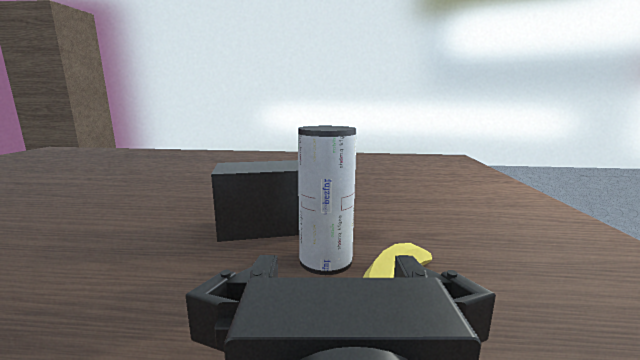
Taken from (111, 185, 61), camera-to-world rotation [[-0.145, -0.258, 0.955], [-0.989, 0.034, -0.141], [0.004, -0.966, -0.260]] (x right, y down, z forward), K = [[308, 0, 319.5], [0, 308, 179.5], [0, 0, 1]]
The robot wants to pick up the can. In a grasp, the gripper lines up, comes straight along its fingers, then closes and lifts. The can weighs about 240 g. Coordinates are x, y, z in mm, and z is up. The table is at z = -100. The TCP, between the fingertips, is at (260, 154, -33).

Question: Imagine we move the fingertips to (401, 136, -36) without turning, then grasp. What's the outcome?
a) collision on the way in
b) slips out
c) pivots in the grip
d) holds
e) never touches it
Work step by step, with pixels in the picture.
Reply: Open fingertips: (293, 197) and (357, 197)
Their height above the table: 64 mm
Way in: clear.
The fingers overlap it by 39 mm from their tips.
Width at the pads: 52 mm
Once gripped, the pads press on it head-on.
Weight: about 240 g
Center of mass: (326, 198)
The pads can hold that.
Answer: d

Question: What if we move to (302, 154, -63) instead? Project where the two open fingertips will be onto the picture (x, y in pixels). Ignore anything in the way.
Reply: (278, 277) and (368, 277)

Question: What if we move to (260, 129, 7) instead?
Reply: (322, 201) and (442, 201)

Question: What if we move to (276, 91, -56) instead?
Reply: (375, 282) and (473, 282)

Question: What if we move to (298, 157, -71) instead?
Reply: (274, 290) and (365, 290)

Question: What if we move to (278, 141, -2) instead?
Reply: (297, 207) and (405, 208)

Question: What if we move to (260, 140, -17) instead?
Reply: (301, 244) and (418, 244)

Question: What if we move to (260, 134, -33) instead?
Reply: (312, 269) and (426, 270)
